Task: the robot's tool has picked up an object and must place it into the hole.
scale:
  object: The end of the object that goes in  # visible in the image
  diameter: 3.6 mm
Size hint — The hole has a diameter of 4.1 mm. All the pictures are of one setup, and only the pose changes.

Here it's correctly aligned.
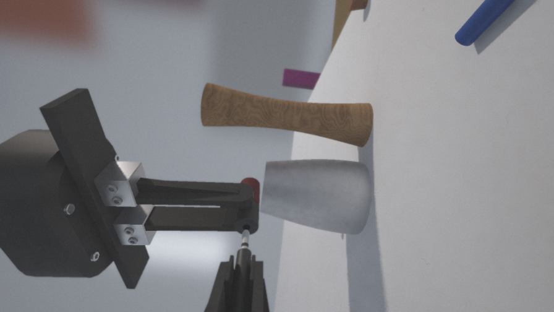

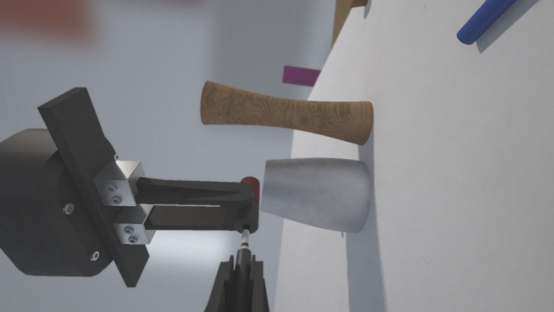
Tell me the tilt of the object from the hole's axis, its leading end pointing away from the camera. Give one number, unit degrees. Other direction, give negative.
0

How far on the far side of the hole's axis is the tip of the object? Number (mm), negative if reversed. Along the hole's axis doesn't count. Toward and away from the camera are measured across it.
0.2
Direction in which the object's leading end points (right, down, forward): [-0.03, -0.55, 0.83]

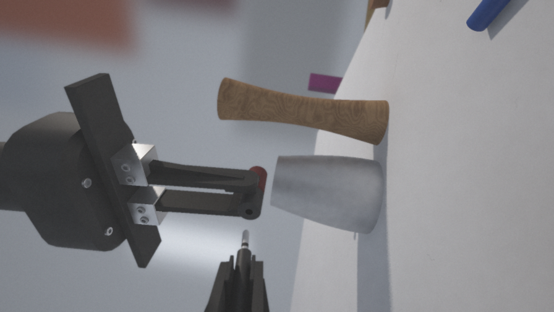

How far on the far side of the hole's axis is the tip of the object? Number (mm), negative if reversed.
4.9
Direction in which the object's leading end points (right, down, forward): [-0.03, -0.54, 0.84]

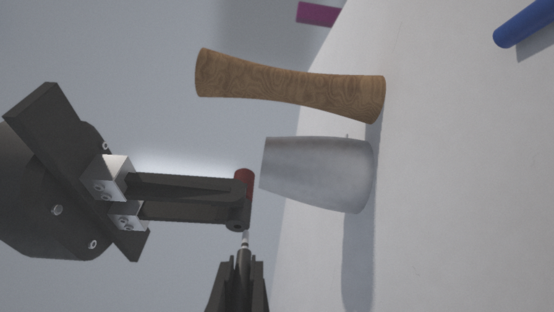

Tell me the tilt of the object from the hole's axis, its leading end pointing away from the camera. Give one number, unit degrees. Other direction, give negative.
13

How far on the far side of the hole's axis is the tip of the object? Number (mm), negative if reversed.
0.4
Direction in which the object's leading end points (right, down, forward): [-0.03, -0.54, 0.84]

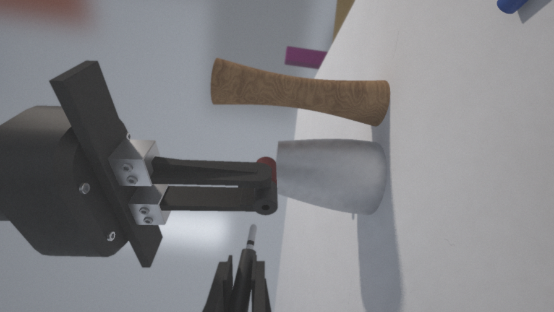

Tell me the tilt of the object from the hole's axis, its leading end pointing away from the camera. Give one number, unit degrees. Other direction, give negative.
-13

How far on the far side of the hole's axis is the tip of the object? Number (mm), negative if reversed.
5.1
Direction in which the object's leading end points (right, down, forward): [0.12, -0.75, 0.65]

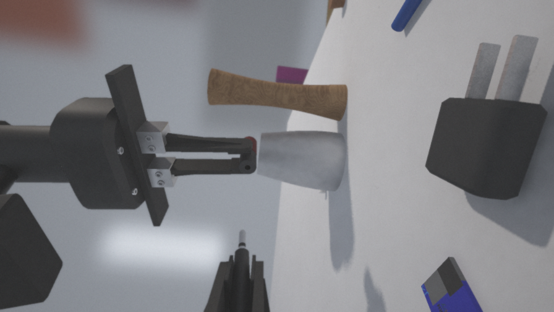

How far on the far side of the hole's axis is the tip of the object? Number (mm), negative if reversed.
-2.9
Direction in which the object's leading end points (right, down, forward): [-0.09, -0.54, 0.84]
